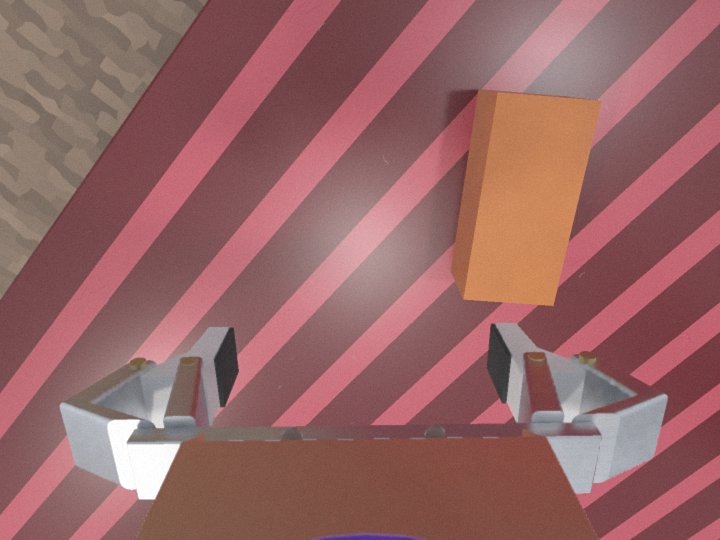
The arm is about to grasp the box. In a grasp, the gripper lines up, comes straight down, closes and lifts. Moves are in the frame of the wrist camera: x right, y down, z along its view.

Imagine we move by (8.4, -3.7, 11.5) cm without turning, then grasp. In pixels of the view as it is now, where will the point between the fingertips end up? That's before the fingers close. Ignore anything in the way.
(507, 252)

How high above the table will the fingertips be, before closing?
2.1 cm

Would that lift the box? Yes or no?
Yes

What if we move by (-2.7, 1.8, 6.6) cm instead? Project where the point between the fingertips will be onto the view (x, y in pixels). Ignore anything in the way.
(305, 364)

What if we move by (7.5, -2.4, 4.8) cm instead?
(532, 277)

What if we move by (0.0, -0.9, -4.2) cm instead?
(363, 339)

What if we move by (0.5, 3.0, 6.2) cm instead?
(372, 391)

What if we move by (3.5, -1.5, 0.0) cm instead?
(463, 304)

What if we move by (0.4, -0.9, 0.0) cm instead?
(373, 320)

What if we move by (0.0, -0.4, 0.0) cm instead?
(362, 337)

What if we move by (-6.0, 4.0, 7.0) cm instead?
(238, 408)
